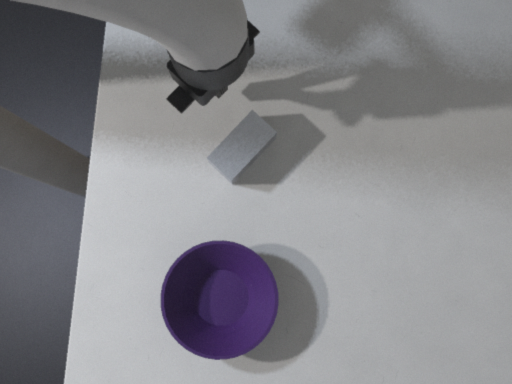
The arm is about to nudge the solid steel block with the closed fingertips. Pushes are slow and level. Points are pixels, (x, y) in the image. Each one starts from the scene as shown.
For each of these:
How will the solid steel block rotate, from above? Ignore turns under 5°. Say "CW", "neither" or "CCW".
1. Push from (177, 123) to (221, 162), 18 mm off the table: CCW
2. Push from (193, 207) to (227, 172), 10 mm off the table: neither
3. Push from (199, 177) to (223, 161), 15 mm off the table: neither
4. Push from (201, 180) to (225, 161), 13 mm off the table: neither
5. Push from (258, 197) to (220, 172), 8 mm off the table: CW
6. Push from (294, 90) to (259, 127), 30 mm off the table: neither
